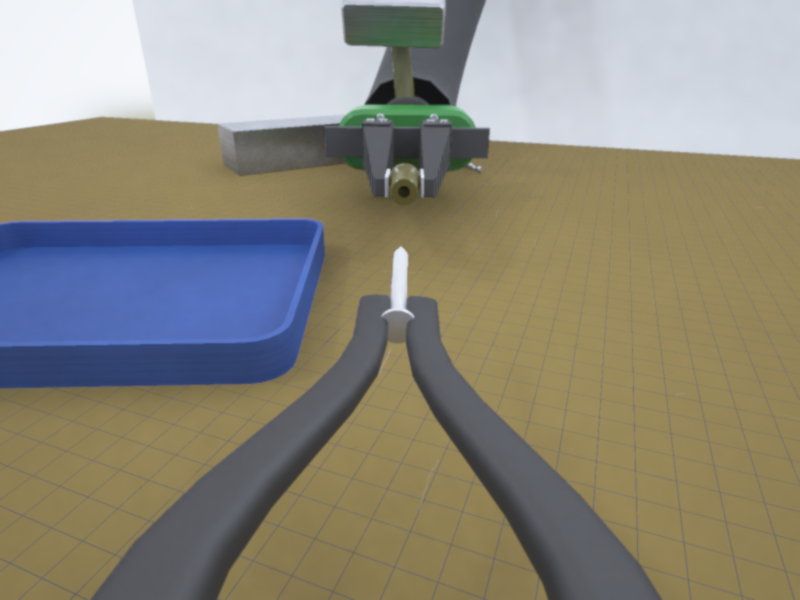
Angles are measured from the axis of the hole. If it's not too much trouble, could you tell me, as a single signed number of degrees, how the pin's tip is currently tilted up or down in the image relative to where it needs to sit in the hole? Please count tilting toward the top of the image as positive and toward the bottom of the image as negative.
+3°

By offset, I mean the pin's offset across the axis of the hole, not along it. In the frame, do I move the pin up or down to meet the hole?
up

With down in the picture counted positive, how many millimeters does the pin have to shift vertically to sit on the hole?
-1.3 mm

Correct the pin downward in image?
No
